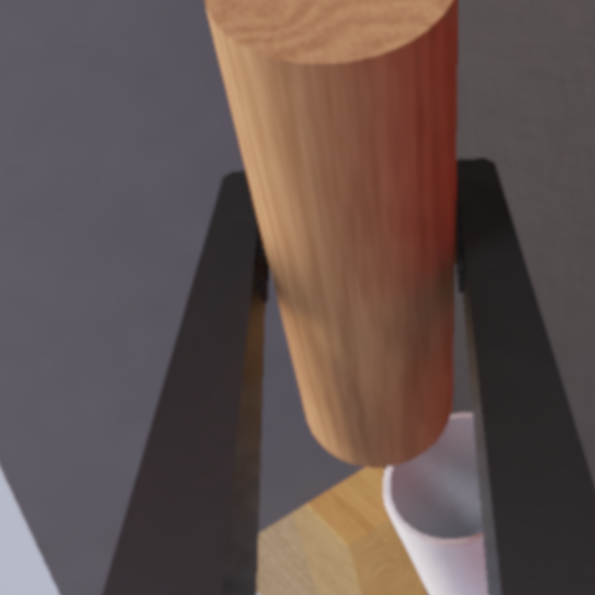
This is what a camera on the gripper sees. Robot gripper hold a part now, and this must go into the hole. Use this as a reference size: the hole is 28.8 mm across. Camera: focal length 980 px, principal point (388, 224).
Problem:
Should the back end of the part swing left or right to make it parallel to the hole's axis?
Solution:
left
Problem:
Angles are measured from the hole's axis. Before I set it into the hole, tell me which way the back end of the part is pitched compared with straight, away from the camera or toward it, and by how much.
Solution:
Toward the camera by 15°
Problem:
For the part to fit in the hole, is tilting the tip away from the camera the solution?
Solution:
No
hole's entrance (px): (457, 474)
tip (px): (378, 398)
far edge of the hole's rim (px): (434, 424)
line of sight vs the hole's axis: 36°
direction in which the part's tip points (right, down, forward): [0.05, 0.61, 0.79]
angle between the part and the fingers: 90°
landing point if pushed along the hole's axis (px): (418, 484)
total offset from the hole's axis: 8.3 mm
